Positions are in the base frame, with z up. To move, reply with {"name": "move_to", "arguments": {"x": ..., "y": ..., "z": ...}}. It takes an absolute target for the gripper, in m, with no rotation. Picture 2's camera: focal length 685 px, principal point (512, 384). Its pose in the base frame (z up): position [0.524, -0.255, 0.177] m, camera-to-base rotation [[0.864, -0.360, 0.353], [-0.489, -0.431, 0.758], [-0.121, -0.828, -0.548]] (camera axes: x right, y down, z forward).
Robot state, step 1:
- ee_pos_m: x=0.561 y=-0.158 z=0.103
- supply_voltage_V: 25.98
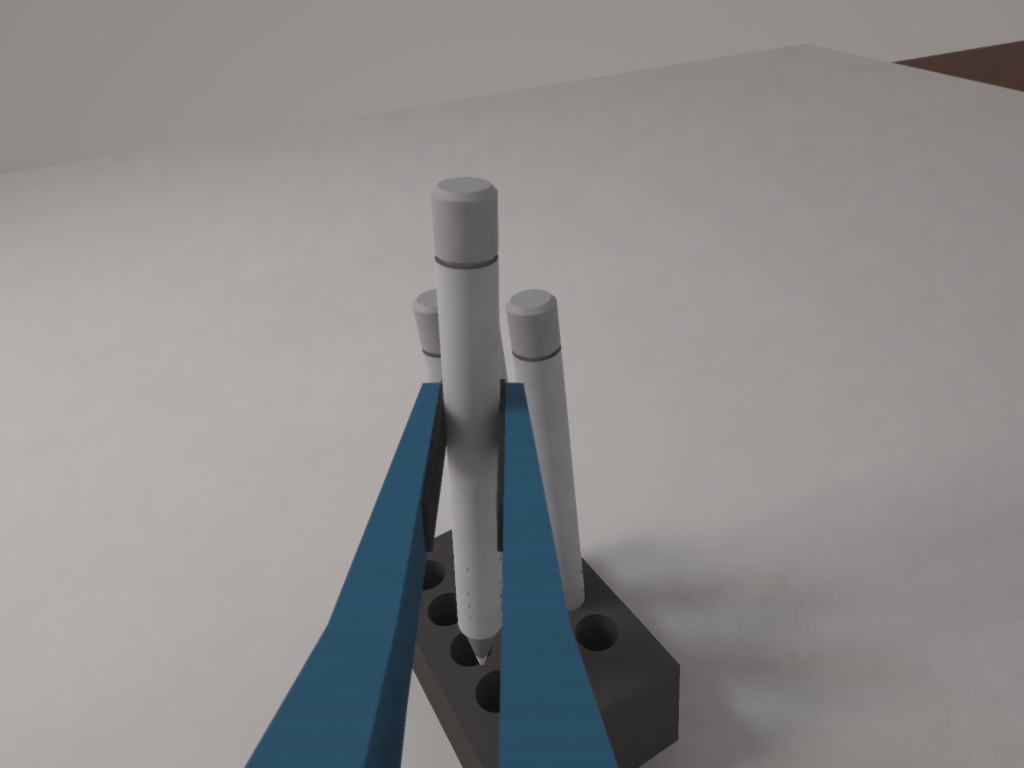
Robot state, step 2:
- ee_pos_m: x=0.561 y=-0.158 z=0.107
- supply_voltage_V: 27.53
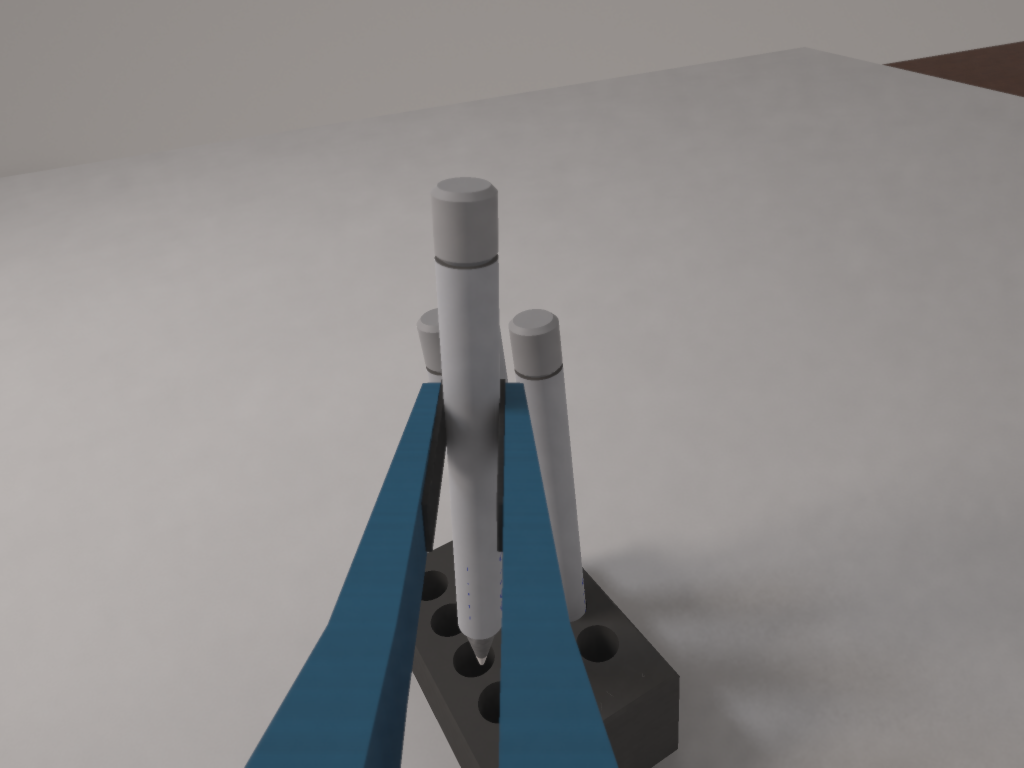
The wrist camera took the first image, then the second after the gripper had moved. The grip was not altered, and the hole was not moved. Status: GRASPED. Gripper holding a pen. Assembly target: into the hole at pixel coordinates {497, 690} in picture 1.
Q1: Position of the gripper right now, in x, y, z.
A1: x=0.561 y=-0.158 z=0.107
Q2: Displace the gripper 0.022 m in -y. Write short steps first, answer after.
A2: Now at x=0.561 y=-0.158 z=0.107
Move by x=0.000 y=-0.022 z=0.000
x: 0.561 + 0.000 = 0.561
y: -0.158 - 0.022 = -0.180
z: 0.107 + 0.000 = 0.107
=> {"name": "move_to", "arguments": {"x": 0.561, "y": -0.180, "z": 0.107}}
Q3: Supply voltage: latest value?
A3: 27.53 V
